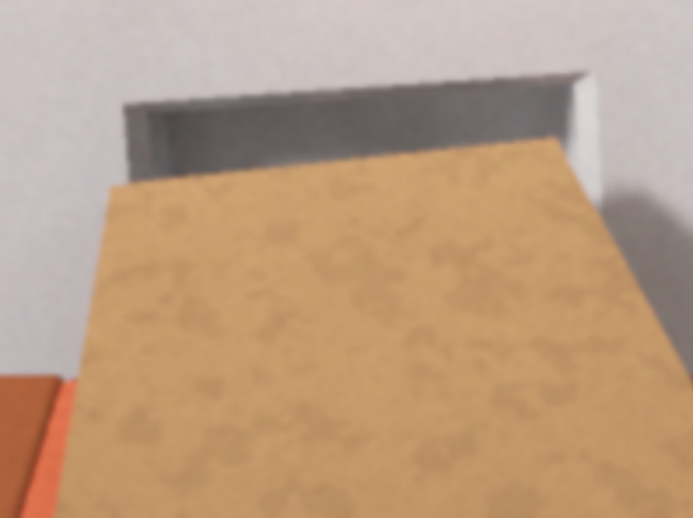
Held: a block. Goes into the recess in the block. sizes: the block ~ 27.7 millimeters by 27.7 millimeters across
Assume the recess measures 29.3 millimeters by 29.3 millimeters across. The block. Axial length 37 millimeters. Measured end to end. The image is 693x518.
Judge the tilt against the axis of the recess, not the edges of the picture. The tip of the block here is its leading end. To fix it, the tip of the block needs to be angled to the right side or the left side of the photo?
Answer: It needs to be angled to the right side.
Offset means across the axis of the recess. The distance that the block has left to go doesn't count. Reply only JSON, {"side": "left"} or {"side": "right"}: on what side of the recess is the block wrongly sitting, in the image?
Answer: {"side": "left"}
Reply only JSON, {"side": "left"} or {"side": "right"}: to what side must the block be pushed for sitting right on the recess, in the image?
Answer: {"side": "right"}
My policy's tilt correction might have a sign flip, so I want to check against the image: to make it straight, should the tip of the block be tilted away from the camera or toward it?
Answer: The tip should be tilted away from the camera.
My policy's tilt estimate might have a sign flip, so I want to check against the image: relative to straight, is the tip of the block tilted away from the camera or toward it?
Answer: The tip is tilted toward the camera.
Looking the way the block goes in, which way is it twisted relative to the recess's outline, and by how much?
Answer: Clockwise, 2°
